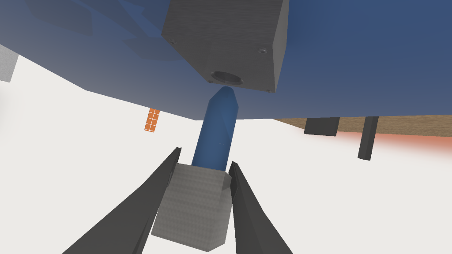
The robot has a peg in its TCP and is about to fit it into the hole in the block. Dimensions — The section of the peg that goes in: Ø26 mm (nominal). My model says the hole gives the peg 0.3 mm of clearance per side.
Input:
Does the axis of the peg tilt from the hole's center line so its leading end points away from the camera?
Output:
Yes
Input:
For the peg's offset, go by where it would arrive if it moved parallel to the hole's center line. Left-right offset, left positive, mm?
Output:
-2.8 mm
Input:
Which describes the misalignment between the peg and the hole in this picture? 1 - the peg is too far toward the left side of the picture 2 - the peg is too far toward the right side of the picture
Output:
2
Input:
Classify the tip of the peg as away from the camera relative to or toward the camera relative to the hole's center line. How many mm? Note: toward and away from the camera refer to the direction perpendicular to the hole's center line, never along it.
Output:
Hard to tell from this view: probably between 8.0 mm toward and 5.0 mm away. I'd look again from closer, or from another side.
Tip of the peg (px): [227, 90]
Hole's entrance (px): [227, 78]
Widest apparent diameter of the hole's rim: 29 px
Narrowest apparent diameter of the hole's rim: 9 px
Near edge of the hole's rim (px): [228, 73]
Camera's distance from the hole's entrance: 18.3 cm
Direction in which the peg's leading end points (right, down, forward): [0.21, -0.91, 0.36]
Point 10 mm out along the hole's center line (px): [224, 89]
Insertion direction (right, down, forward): [0.24, -0.97, 0.06]
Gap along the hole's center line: 11.3 mm
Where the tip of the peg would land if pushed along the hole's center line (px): [230, 77]
